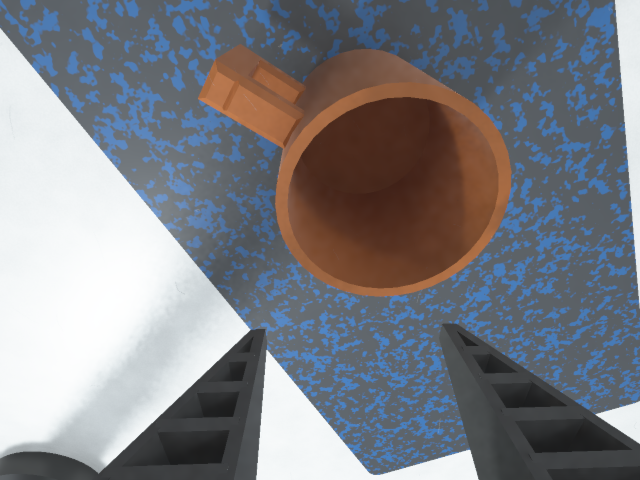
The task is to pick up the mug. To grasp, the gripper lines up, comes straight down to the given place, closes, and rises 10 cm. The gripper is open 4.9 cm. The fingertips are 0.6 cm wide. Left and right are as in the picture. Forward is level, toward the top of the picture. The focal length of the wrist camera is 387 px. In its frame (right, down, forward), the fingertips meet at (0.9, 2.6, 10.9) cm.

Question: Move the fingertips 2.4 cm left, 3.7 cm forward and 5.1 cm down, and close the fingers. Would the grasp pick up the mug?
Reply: Yes

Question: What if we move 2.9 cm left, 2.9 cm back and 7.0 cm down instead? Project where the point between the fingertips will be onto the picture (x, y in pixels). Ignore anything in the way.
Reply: (275, 271)

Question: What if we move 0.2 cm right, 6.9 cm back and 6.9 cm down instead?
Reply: (338, 333)

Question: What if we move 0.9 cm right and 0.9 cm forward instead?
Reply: (388, 308)

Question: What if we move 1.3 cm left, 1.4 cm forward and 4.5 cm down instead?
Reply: (307, 216)

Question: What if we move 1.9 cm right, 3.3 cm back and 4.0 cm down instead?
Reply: (387, 321)

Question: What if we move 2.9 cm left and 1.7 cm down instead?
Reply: (256, 296)

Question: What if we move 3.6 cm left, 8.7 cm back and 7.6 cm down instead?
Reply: (268, 348)

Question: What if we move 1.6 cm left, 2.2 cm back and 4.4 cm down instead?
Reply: (301, 294)
